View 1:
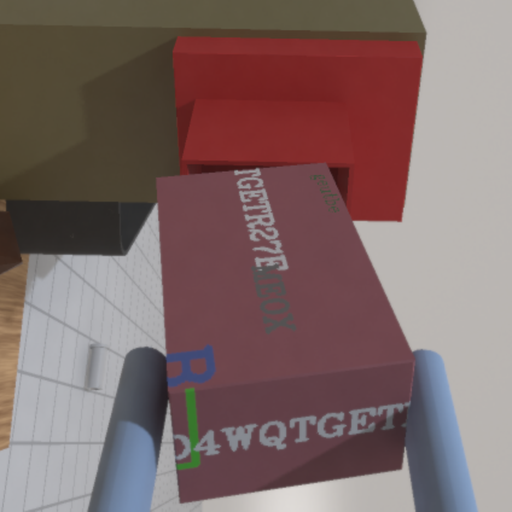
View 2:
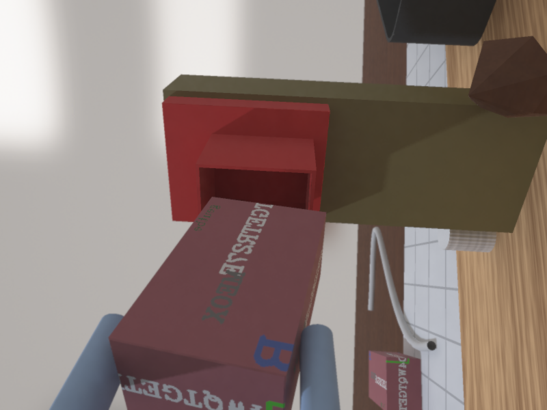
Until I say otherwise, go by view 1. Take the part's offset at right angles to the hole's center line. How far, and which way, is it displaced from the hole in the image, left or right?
6 mm left

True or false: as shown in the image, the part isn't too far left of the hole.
False

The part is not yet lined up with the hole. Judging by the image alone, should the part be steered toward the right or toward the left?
Toward the right

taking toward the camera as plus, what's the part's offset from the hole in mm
+6 mm

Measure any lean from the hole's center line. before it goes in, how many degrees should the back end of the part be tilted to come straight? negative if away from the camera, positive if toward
-3°

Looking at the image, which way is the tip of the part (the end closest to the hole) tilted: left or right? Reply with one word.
left

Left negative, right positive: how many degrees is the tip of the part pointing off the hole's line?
-10°
